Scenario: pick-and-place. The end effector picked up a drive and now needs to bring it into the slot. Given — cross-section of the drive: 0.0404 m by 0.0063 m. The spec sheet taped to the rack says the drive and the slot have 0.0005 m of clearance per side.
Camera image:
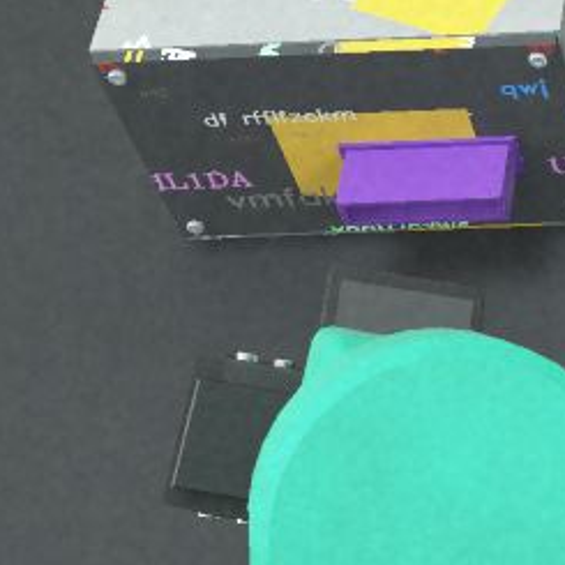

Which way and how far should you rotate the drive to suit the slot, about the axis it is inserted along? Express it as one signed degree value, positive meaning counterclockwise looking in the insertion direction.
+24°
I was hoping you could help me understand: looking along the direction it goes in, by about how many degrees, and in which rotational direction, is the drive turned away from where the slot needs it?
24° clockwise
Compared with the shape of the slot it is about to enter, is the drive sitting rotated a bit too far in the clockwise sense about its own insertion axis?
Yes
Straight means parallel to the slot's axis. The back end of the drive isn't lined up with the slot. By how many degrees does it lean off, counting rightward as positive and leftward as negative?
+3°
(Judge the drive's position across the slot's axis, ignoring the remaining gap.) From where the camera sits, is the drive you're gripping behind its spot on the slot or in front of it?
In front
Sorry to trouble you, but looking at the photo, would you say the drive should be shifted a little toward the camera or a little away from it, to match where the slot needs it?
away
